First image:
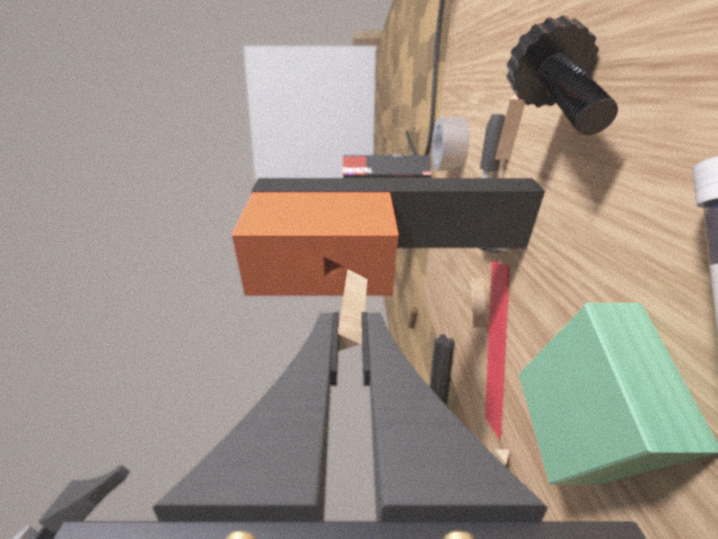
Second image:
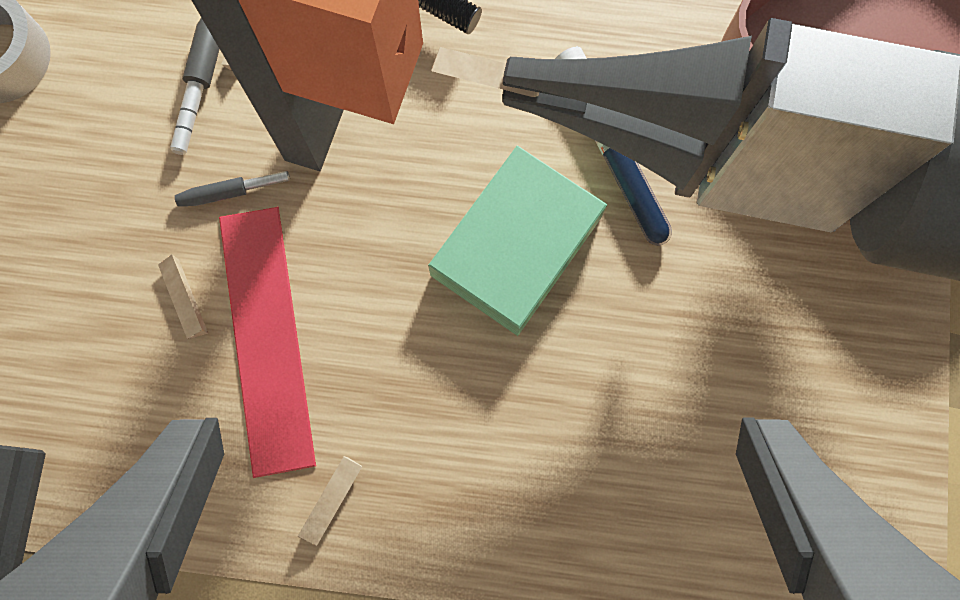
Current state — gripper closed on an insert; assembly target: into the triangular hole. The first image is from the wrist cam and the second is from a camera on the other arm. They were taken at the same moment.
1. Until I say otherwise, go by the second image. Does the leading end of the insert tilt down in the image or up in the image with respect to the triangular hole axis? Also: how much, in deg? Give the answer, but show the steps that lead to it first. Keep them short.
Leading end at (436, 62)
20 mm back along its center line: (499, 78)
If it were straight, that would be at (499, 81)
The difference has a component of 2.4 px up in the image
At about 3.46 px/mm, that's 2.4 / 3.46 = 0.7 mm
Its tail end leans asin(0.7 / 20) = 2° that way, so its leading end points down in the image
=> Down, 2°
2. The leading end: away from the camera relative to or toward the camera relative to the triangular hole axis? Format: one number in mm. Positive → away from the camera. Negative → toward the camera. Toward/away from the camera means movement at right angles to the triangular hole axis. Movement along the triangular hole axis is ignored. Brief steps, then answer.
The second image: leading end at (436, 62), triangular hole at (402, 43)
The first image: leading end at (354, 278), triangular hole at (331, 267)
Let g be the gap along the axis, d the offset away from the second image's camera, and s the offset downward in the second image
s ≈ 2.4 mm
In the second image it looks 11.1 mm out along the axis: 0.98 g + 0.22 d = 11.1
In the first image it looks 8.9 mm across the axis (right is positive): 0.86 d + 0.51 s = 8.9
Solving: g = 9.3 mm, d = 8.9 mm
=> 8.9
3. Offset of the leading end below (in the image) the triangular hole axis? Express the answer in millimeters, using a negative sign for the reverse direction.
2.4
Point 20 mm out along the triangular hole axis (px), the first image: (328, 300)
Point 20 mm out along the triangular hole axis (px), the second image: (467, 63)
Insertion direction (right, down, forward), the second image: [-0.95, -0.30, 0.06]
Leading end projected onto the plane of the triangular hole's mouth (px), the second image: (406, 54)
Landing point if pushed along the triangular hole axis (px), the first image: (354, 263)
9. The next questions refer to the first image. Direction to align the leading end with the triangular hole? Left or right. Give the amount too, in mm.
Left, 9.0 mm
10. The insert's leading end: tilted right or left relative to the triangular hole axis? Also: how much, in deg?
Right, 5°
